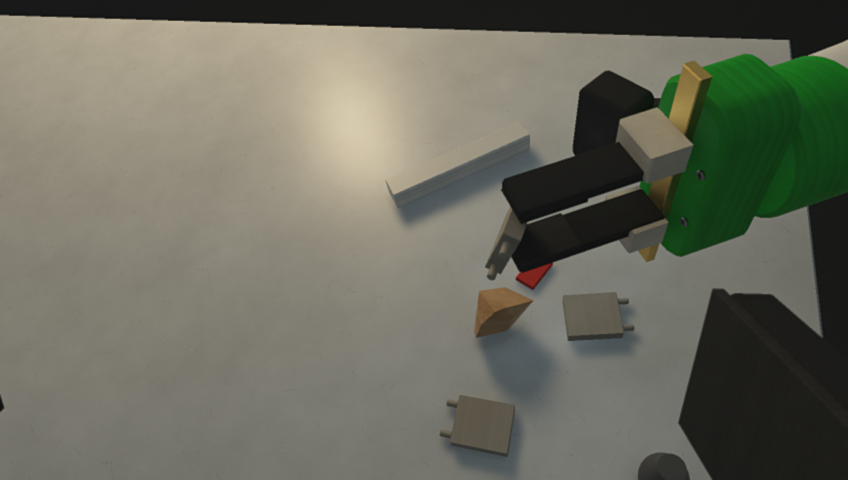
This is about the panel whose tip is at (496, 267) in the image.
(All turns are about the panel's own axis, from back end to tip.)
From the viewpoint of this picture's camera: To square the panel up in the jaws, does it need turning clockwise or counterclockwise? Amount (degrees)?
Counterclockwise, 18 deg
